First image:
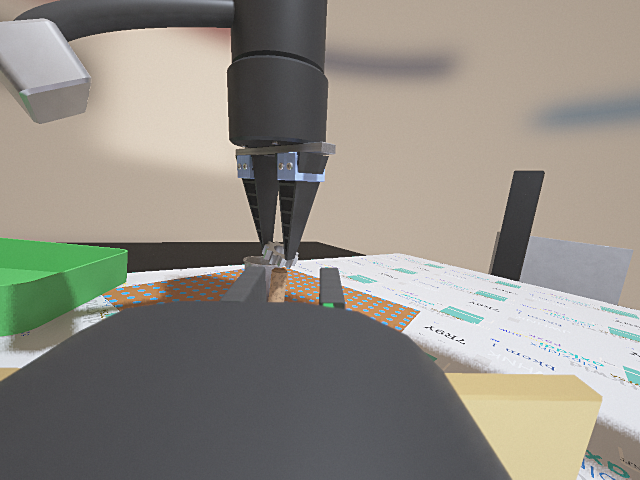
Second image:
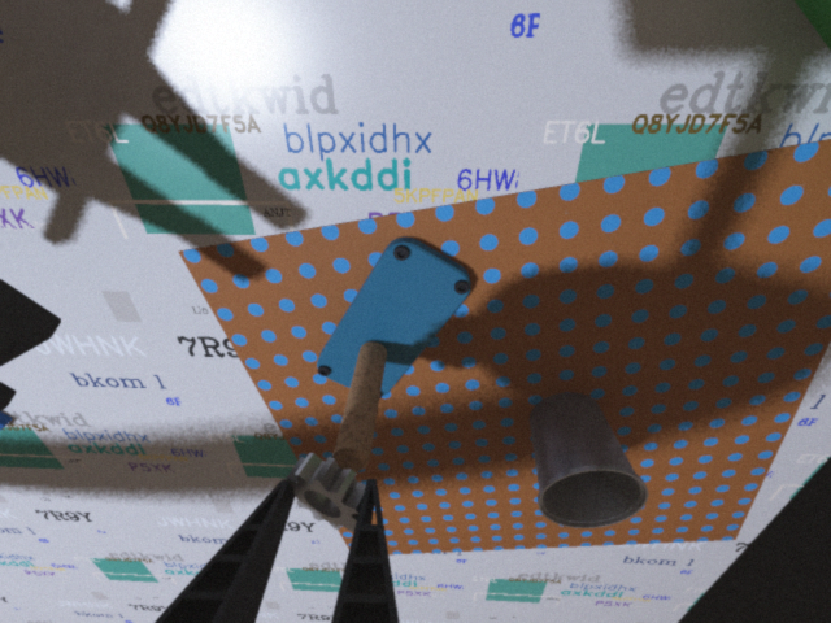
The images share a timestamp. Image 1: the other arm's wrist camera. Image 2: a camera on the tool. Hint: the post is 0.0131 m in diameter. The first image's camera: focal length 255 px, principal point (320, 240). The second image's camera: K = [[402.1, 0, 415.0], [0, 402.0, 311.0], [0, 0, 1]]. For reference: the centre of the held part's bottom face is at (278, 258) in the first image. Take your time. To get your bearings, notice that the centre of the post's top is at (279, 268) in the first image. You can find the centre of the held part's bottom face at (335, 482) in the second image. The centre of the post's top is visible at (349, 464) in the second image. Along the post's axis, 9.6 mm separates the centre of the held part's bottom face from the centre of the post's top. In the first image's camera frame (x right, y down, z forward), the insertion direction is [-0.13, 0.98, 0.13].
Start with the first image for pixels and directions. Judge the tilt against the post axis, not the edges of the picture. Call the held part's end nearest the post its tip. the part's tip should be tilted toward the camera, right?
yes

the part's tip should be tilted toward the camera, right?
yes

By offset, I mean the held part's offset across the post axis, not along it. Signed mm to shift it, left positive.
-2 mm

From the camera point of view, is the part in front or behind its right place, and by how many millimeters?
In front, 4 mm

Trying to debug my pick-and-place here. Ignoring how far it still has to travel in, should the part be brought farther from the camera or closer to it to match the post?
Farther

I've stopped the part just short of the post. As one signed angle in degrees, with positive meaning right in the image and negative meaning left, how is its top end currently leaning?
14°

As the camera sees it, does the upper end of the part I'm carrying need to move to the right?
No

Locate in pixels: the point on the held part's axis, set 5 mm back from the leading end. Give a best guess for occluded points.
(281, 253)

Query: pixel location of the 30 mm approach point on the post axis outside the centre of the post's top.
(283, 232)

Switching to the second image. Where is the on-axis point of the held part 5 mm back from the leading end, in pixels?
(327, 495)

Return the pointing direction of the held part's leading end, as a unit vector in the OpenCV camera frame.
[0.39, -0.55, 0.74]

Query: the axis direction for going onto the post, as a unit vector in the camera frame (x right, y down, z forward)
[0.05, -0.56, 0.82]

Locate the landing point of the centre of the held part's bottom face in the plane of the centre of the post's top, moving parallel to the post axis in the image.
(341, 456)

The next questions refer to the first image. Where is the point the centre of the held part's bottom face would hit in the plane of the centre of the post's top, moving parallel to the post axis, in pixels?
(277, 270)

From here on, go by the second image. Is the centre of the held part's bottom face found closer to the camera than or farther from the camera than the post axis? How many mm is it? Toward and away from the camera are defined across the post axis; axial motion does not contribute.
closer, 3 mm

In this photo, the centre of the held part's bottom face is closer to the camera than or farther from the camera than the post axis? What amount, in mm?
closer, 3 mm
